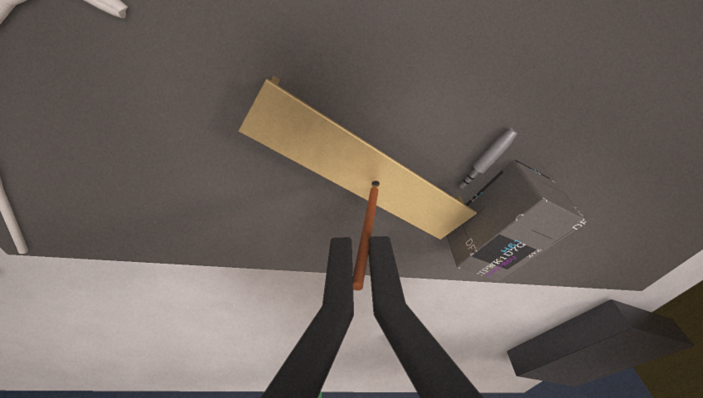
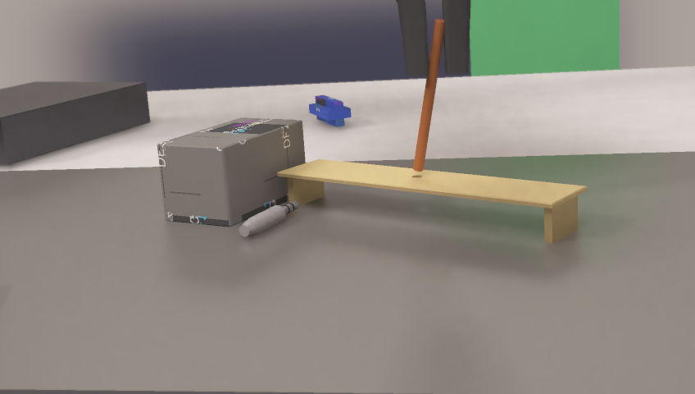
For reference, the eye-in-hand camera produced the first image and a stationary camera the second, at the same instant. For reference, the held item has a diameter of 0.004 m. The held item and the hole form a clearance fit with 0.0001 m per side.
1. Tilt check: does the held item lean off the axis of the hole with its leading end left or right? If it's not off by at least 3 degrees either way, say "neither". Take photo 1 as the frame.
right
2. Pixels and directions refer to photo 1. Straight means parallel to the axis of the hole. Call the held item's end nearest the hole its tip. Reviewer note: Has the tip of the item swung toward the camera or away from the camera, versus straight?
The tip has swung 8.0° away from the camera.
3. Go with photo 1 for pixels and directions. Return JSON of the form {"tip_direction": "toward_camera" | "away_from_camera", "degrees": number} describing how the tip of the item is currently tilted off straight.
{"tip_direction": "away_from_camera", "degrees": 8.0}
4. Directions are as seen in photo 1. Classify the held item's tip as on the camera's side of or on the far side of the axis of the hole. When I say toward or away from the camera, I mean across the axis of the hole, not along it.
far side
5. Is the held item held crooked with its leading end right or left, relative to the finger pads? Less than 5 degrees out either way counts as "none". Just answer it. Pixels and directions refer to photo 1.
right
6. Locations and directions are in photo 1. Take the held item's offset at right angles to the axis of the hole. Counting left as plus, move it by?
-0.8 mm
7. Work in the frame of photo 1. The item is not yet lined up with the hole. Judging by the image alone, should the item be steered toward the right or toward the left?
Toward the right
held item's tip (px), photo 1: (374, 190)
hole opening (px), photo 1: (375, 184)
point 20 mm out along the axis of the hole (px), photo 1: (379, 212)
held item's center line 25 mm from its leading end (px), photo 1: (368, 222)
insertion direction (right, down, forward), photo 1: [-0.02, -0.67, 0.74]
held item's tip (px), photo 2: (418, 169)
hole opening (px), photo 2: (417, 176)
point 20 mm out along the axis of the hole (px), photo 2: (414, 125)
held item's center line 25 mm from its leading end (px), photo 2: (427, 107)
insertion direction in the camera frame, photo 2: [0.06, 0.97, 0.24]
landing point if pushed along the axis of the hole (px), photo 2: (418, 175)
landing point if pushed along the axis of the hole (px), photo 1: (374, 187)
